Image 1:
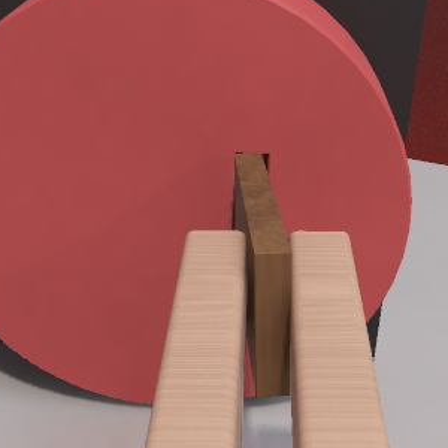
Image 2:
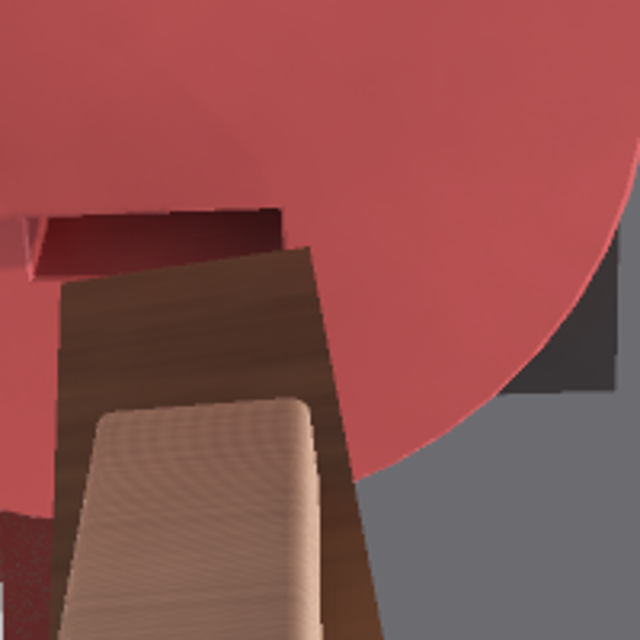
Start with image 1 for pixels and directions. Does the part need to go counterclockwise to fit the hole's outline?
No
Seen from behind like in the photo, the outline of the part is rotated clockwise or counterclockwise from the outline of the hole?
counterclockwise
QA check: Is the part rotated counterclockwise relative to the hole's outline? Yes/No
Yes
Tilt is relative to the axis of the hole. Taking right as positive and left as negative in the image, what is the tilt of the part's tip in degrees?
-6°
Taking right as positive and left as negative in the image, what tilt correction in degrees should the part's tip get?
6°
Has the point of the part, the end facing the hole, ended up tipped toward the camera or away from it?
Away from it
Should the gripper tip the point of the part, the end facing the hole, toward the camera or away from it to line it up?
Toward the camera
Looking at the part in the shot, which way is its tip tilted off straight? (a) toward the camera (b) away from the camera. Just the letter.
b
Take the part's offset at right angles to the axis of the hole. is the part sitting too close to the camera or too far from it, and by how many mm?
too close to the camera, 4.8 mm
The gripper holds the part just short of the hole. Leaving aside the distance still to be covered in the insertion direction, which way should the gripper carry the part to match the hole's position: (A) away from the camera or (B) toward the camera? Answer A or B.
A
